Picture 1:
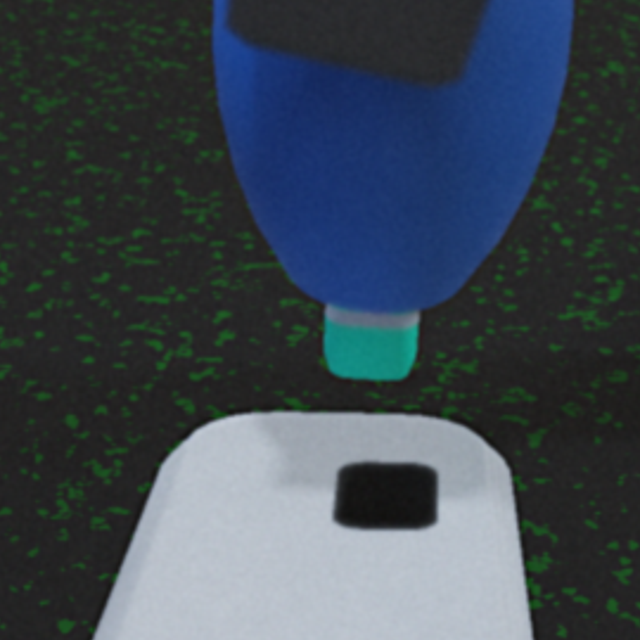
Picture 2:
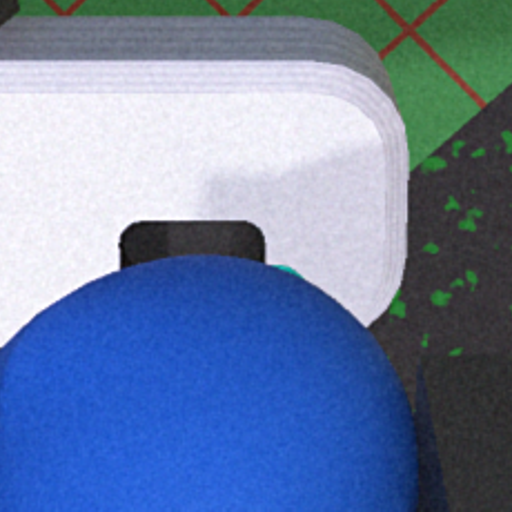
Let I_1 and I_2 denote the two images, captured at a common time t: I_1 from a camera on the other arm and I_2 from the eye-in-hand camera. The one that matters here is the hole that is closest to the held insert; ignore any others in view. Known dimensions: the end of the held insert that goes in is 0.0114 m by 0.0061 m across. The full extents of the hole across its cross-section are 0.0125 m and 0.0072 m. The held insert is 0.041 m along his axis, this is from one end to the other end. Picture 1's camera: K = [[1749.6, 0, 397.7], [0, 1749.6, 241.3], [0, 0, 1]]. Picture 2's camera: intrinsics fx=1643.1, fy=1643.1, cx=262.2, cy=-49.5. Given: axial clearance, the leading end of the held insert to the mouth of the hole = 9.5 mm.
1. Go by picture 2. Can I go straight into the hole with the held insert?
Not yet. Tilt the held insert's tail end 9° right and 3° towards the camera, pivoting on its tip. Move the held insert 4 mm left and 1 mm away from the camera. Then guide it straight in.
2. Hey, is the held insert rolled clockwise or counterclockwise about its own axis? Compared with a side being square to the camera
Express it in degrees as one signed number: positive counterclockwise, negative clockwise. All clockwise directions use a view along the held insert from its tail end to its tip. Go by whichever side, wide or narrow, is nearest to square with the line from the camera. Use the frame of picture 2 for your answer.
16
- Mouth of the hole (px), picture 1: (386, 494)
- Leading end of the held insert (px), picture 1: (370, 345)
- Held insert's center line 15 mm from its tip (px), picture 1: (384, 144)
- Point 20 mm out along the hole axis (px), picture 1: (390, 212)
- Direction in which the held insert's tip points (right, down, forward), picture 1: [-0.07, 0.92, 0.39]
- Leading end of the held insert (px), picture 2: (238, 293)
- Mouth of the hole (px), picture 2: (192, 259)
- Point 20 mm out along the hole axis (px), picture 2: (185, 372)
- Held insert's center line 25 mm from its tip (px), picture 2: (180, 476)
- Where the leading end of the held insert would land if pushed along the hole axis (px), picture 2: (238, 244)
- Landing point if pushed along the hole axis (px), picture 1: (368, 473)
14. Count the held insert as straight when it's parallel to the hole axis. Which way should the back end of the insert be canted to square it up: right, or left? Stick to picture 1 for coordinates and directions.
It should be canted left.
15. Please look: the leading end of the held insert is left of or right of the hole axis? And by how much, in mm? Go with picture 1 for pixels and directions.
Left, 1 mm
